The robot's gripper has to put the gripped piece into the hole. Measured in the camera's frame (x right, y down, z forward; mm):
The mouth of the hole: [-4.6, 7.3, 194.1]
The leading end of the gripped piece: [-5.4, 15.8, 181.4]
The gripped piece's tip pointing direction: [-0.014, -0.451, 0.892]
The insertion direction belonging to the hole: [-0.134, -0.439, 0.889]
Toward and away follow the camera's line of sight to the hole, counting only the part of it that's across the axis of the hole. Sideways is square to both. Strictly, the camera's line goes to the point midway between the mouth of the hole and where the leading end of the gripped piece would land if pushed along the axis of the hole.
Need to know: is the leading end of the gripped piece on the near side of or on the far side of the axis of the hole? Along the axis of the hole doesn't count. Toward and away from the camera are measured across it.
Far side
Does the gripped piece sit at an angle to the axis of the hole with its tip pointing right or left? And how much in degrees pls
Right, 7 deg
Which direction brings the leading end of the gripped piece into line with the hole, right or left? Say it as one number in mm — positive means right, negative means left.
3.1
